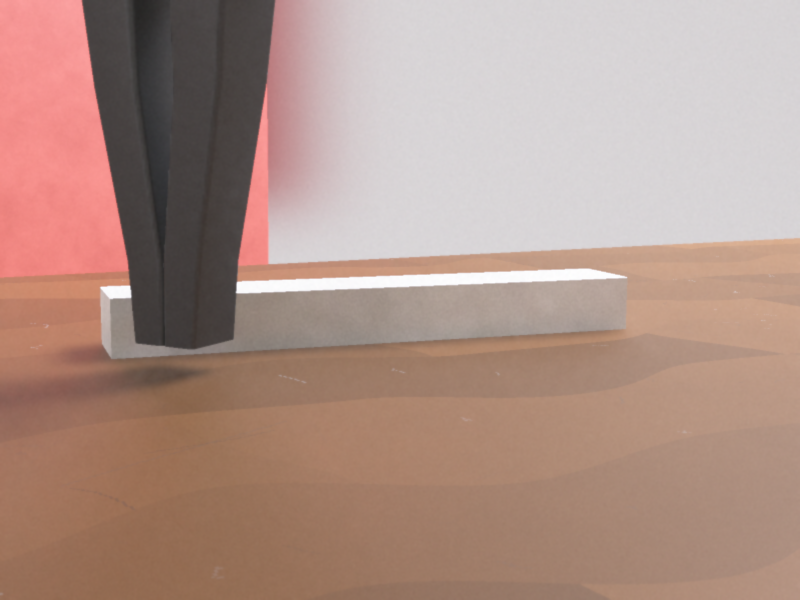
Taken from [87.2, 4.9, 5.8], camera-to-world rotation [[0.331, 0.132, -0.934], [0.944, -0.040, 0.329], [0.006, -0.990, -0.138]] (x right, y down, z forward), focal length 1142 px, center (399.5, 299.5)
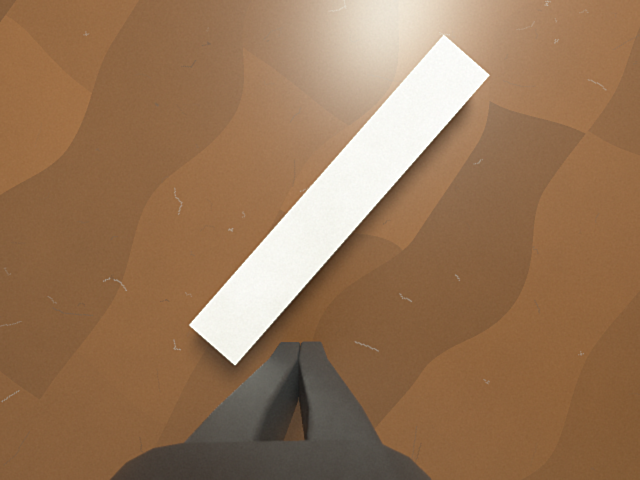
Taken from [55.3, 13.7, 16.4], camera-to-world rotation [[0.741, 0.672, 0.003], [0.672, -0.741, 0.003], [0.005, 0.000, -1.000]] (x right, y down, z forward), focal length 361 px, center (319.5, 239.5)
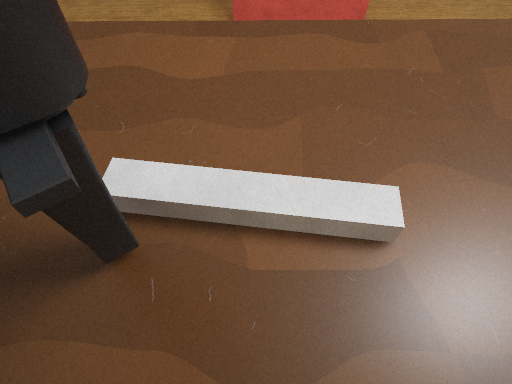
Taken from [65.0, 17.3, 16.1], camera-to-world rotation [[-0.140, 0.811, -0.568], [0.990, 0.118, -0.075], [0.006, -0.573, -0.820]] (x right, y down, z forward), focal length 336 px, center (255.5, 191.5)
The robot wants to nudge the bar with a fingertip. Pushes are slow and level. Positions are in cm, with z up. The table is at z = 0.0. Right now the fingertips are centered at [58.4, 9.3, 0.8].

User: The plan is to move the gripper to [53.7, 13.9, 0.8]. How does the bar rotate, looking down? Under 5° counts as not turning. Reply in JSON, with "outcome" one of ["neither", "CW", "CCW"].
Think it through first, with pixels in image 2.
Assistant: The push goes from [300, 362] to [292, 210].
In image 2, it goes mostly up.
The center of mass is at [338, 202].
The push's line passes left of the center of mass.
Pushing up, left of the center of mass, turns it clockwise.
Answer: {"outcome": "CW"}

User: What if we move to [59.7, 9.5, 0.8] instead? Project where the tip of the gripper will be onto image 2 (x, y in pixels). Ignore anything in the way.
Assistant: [326, 378]

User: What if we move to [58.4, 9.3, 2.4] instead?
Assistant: [298, 376]

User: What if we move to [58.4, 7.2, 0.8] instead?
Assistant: [267, 398]
